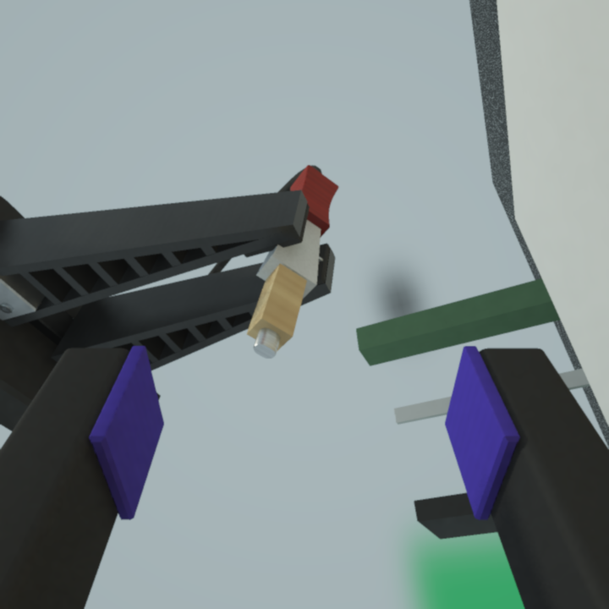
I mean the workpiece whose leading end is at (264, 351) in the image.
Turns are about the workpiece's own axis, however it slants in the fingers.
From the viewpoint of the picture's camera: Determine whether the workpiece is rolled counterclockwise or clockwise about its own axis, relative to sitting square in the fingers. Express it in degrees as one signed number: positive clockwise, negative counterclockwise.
-32
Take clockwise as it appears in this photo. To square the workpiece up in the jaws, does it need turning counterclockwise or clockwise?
Clockwise
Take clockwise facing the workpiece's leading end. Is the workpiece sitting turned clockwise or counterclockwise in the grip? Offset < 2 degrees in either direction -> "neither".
Counterclockwise
